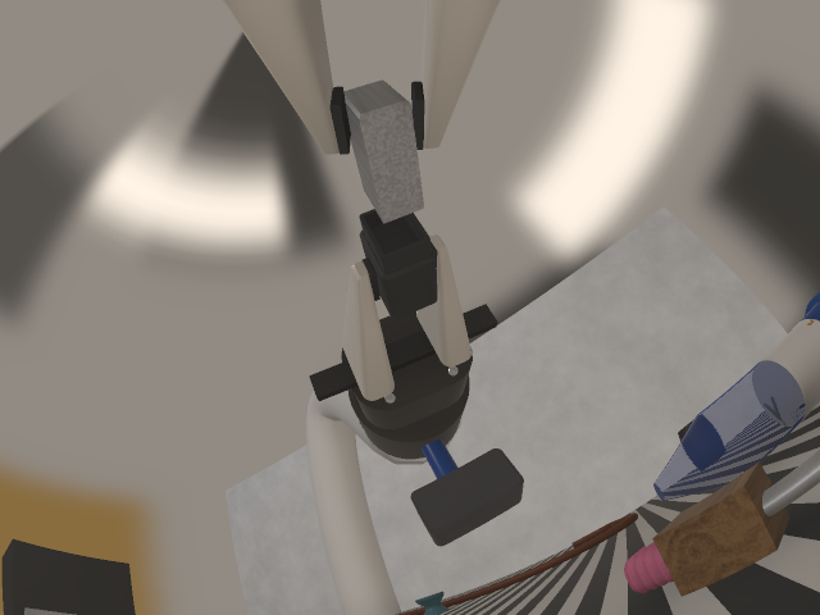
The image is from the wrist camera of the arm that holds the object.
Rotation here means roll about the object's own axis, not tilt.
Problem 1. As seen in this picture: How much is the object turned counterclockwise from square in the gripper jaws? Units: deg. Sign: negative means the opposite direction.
20.6
